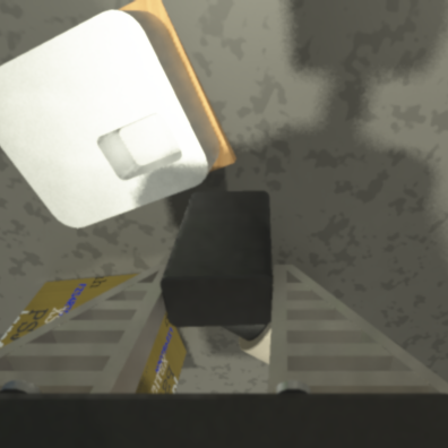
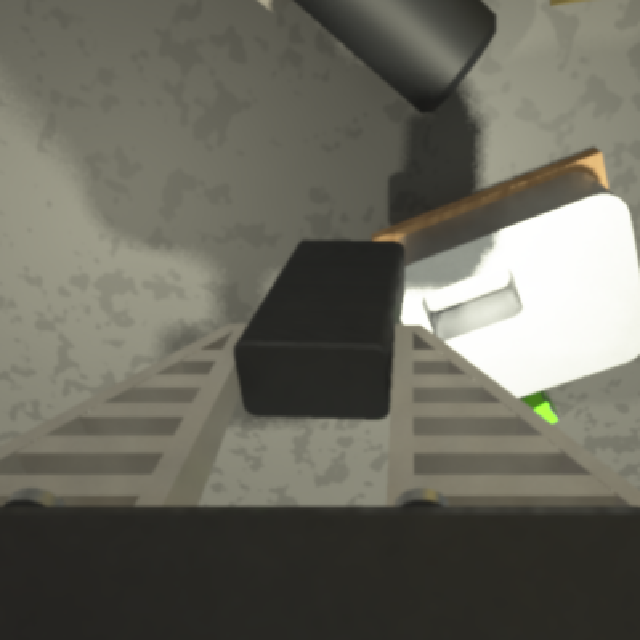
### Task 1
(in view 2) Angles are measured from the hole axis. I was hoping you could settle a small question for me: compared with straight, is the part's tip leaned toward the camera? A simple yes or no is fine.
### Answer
No
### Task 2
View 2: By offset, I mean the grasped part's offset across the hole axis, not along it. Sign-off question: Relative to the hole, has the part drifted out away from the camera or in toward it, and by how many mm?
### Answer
In toward the camera, 21.5 mm
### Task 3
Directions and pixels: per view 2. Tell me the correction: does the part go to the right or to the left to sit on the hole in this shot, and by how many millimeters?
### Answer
To the right, 29.7 millimeters
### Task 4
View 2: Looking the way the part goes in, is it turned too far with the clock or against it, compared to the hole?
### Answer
With it
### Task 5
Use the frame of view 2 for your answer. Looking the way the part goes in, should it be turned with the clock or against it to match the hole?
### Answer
Against it
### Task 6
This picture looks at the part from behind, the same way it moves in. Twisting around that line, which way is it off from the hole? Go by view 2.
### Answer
Clockwise.
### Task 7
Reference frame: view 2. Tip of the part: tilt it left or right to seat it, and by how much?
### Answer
Left by 5.6°
